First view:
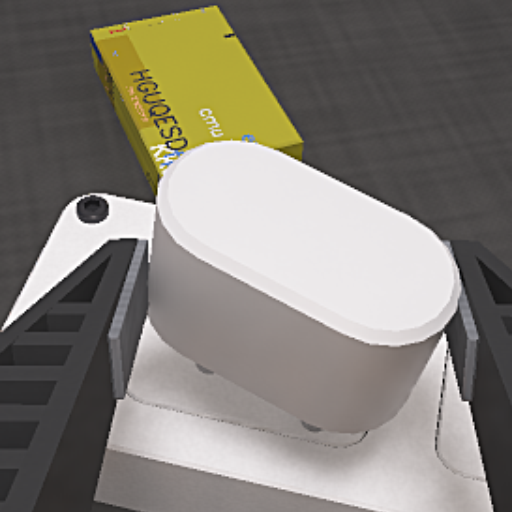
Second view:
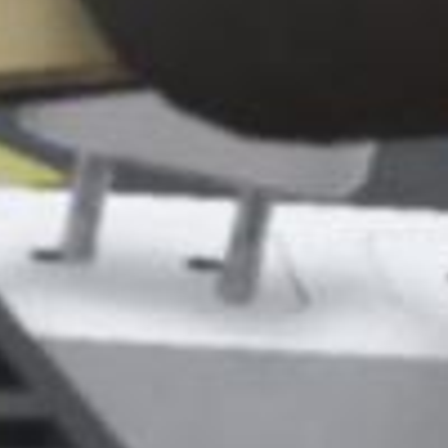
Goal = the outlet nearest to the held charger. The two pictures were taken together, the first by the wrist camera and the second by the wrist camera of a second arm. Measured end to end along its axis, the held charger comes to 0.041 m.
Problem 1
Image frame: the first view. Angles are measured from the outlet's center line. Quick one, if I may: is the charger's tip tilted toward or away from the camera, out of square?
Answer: Away

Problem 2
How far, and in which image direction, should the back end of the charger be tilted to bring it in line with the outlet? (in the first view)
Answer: 6° to the left

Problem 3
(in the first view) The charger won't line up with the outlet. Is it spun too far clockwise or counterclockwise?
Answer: It's spun 14° too far clockwise.

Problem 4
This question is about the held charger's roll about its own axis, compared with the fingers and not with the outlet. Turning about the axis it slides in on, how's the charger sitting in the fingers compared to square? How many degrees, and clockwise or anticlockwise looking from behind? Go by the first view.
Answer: 26 degrees clockwise

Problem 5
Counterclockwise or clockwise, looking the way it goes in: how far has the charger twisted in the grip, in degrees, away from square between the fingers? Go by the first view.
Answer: clockwise, 26 degrees

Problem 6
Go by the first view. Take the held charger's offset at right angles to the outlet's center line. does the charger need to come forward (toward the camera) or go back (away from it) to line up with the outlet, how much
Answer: back, 11 mm
